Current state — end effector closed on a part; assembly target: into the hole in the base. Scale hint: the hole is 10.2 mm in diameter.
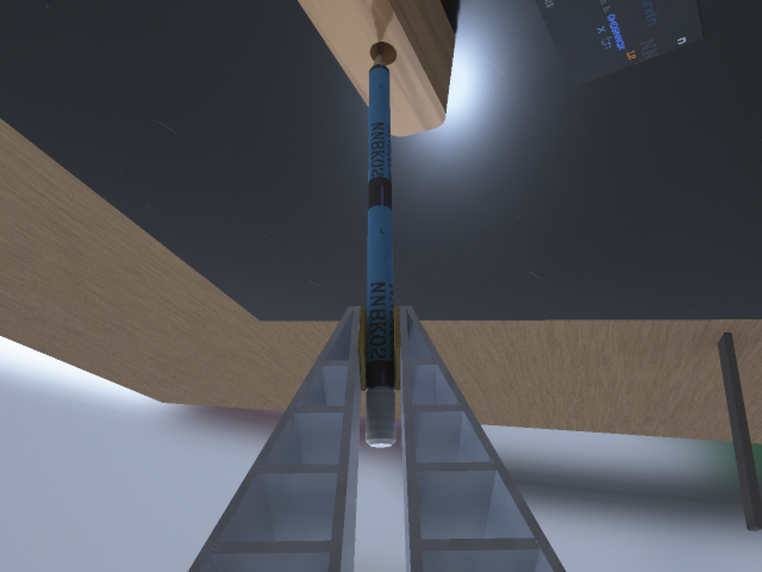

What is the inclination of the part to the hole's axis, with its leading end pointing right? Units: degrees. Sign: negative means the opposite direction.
-9
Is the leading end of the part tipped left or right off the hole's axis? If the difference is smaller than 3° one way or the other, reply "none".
Left
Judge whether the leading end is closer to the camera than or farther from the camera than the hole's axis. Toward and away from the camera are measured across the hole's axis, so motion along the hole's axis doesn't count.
Closer
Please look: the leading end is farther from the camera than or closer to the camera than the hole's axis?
Closer
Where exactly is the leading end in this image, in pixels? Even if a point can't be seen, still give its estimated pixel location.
[379, 52]
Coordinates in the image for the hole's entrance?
[383, 53]
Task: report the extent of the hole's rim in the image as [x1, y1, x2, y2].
[369, 41, 396, 65]
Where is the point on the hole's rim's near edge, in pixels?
[385, 42]
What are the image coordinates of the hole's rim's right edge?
[396, 57]
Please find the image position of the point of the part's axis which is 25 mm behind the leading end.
[379, 102]
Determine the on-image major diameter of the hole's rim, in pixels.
28
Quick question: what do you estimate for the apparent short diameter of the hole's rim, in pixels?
23
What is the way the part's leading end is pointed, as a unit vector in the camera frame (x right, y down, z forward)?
[-0.01, -0.89, 0.46]
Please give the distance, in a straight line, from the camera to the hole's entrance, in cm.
20.8 cm
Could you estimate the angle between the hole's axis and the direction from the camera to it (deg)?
39
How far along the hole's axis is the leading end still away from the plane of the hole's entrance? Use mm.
2.2 mm
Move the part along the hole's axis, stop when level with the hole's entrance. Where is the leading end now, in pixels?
[380, 48]
